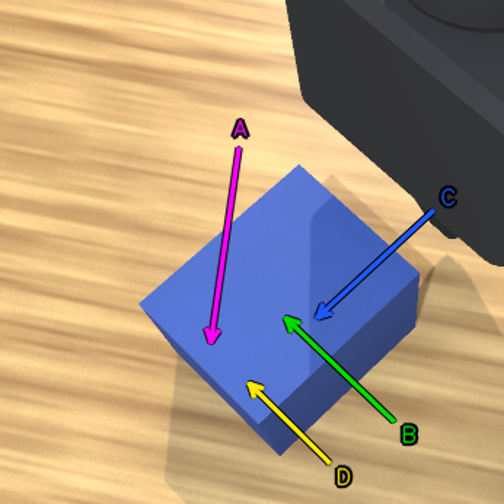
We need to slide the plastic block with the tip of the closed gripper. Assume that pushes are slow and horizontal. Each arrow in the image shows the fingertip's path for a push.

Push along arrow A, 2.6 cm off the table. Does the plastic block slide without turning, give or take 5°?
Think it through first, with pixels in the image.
The push goes from [238, 148] to [210, 341].
In the image, it goes mostly down.
The center of mass is at [289, 316]. Projected to the push's height, it's at [286, 308].
The push's line passes left of the center of mass.
Pushing down, left of the center of mass, turns it counterclockwise.
Answer: No
